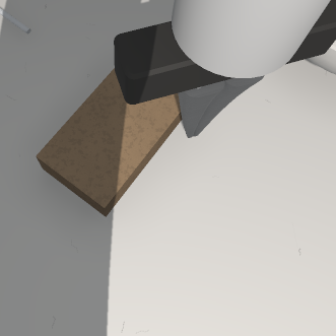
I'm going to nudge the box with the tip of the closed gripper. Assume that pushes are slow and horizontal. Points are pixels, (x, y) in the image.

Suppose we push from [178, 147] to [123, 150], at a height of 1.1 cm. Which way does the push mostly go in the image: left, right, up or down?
left

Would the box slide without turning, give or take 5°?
No
